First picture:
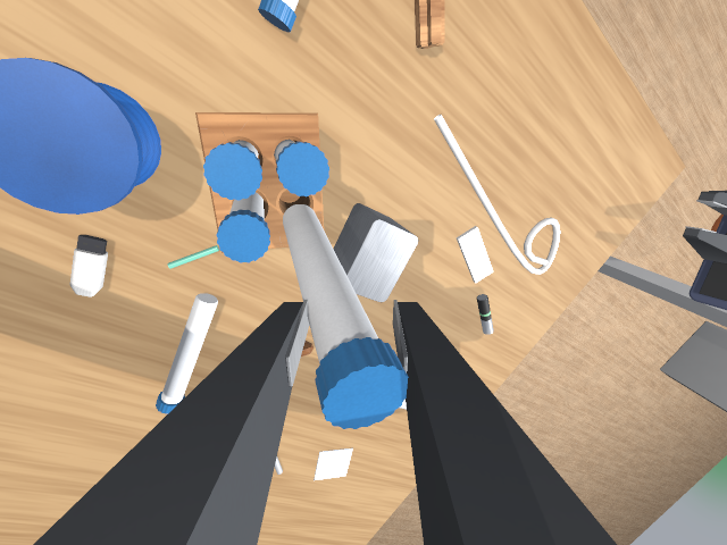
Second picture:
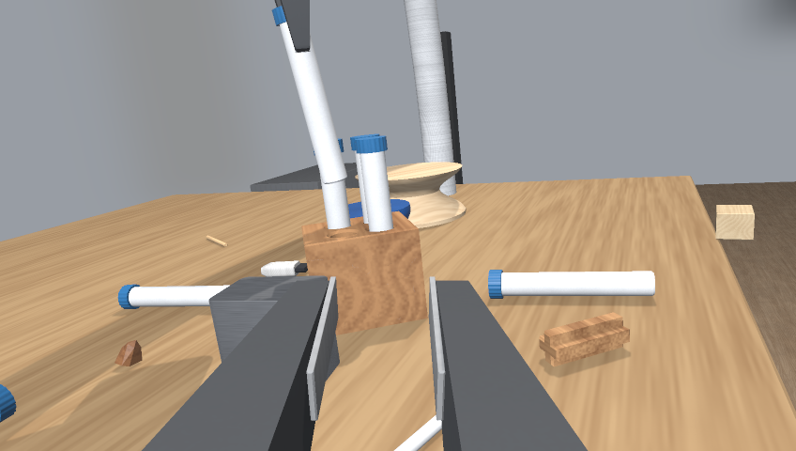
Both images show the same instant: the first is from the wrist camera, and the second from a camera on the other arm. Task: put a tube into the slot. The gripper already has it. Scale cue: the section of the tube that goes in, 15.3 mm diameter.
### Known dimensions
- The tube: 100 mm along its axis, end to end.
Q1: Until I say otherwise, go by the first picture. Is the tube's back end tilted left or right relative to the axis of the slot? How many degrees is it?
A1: right, 1°

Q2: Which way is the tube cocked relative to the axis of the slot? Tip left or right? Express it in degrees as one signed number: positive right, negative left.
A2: -1

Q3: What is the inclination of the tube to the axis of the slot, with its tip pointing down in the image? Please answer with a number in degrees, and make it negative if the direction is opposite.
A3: -7

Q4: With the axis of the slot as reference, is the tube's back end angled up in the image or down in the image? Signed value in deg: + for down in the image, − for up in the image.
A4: 7
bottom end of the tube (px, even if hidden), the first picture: (299, 219)
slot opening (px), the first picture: (295, 204)
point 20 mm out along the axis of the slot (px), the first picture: (299, 212)
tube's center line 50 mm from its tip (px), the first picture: (320, 275)
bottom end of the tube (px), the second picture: (335, 180)
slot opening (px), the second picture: (342, 233)
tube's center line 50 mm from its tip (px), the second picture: (313, 98)
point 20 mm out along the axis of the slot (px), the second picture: (338, 201)
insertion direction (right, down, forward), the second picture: [0.11, 0.96, 0.24]
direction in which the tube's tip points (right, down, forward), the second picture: [0.22, 0.93, 0.29]
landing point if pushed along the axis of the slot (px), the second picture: (342, 232)
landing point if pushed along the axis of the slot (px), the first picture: (293, 204)
